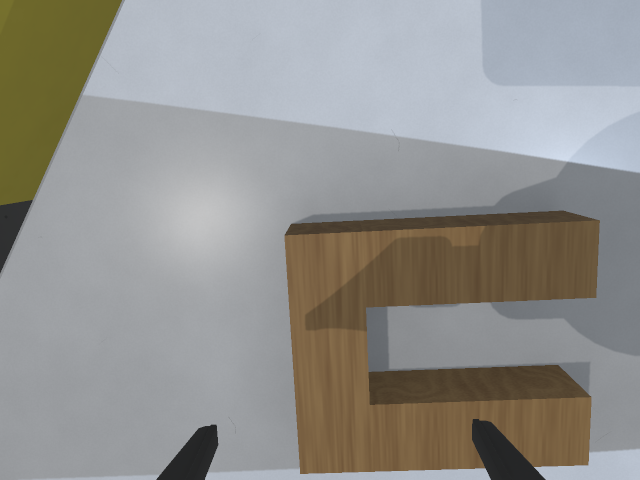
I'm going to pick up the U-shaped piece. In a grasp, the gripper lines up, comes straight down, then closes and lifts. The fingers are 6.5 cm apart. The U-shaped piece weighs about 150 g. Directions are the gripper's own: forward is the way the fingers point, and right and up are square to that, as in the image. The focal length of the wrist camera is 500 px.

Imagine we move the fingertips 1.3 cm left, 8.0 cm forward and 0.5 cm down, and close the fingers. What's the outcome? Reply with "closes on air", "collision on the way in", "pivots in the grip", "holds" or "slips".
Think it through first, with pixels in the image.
Open fingertips: [230, 338] and [387, 333]
Their height above the table: 1.9 cm
Way in: clear.
The fingers overlap it by 1.2 cm from their tips.
Width at the pads: 2.9 cm
Once gripped, the pads press on it head-on.
Weight: about 150 g
Center of mass: [418, 340], 3.8 cm horizontally from the middle of where it's gripped
The pads can hold that.
Answer: holds

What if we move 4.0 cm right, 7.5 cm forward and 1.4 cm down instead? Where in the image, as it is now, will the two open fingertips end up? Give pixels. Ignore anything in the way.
[359, 360] and [521, 356]

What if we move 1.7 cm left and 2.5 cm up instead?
[143, 345] and [404, 338]

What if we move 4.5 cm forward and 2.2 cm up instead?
[243, 301] and [436, 295]
